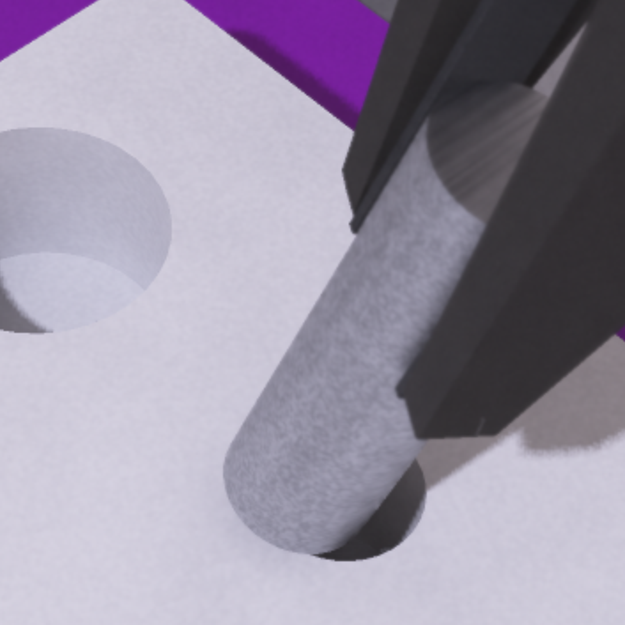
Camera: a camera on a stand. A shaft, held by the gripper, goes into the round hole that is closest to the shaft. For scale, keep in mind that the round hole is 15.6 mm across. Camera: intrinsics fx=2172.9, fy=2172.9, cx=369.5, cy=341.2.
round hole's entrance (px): [342, 488]
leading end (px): [298, 483]
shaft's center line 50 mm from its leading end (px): [513, 165]
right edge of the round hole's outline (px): [426, 498]
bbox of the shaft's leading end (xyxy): [223, 415, 371, 553]
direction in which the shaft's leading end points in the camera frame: [-0.34, 0.52, 0.79]
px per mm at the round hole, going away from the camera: 9.1
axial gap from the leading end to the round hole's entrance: 2.1 mm
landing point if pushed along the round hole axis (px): [297, 495]

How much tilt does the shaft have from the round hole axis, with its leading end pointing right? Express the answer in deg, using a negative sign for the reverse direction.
-15.2

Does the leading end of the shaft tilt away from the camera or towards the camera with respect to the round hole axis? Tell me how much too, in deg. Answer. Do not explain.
away, 1.9°

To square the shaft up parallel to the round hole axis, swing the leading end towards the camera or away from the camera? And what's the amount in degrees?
towards, 1.9°

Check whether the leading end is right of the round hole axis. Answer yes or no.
no

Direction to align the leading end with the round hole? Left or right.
right

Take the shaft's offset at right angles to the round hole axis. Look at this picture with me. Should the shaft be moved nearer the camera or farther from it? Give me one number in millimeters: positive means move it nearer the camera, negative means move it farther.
-1.4 mm

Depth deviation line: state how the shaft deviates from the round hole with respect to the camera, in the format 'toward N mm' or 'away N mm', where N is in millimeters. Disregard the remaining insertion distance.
toward 1.4 mm
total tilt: 15.3°
